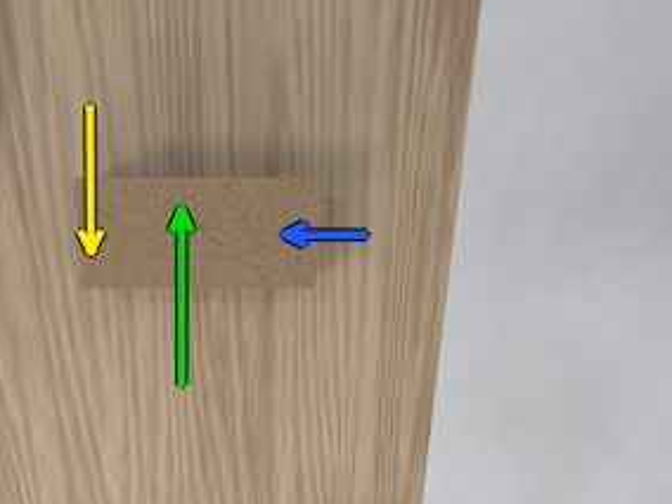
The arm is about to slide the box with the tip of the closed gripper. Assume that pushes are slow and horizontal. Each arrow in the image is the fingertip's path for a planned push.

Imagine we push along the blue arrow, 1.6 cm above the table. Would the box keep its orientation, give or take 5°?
Yes.
